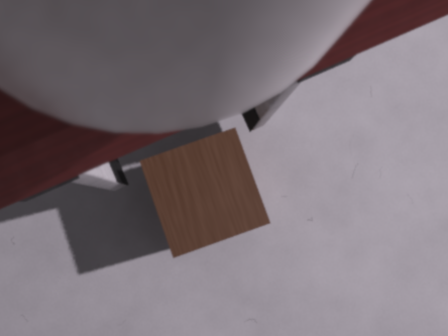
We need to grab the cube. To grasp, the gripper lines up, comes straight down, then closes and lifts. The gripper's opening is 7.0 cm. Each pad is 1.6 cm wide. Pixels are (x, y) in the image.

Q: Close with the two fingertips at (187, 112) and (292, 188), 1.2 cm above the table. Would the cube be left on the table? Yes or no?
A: Yes
